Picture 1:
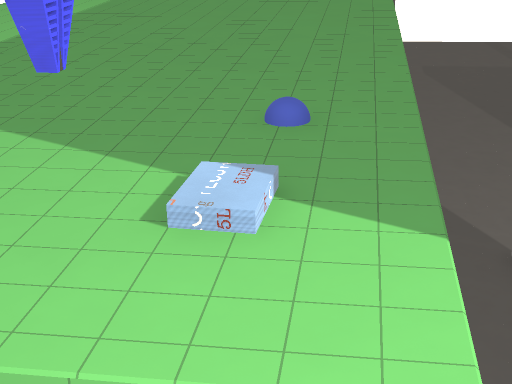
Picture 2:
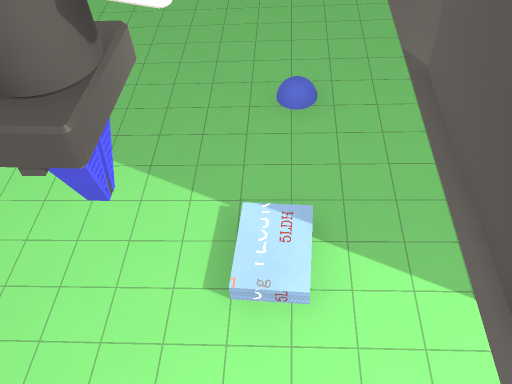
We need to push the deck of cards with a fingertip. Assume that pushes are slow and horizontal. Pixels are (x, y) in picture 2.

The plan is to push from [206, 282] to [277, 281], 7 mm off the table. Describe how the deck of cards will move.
It slides, and turns counterclockwise by about 35° (seen from above).
